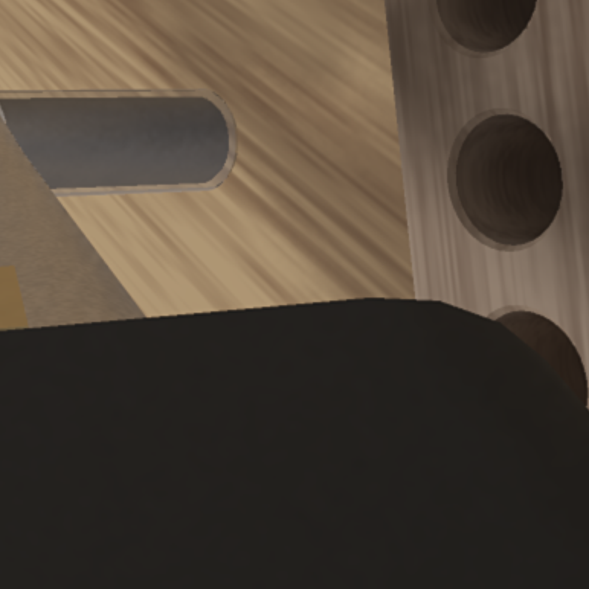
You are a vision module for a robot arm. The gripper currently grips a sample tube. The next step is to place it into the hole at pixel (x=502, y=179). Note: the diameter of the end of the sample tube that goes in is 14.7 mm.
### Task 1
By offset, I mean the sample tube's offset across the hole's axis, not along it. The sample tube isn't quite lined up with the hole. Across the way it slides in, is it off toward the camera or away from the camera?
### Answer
away
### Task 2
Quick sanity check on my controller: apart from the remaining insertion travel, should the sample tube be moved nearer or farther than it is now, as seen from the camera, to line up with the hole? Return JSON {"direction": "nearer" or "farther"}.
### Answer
{"direction": "nearer"}
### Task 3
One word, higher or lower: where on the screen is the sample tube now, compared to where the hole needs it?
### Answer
higher
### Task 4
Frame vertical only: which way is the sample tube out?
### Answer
Toward the top
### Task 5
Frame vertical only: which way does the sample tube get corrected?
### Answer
Toward the bottom
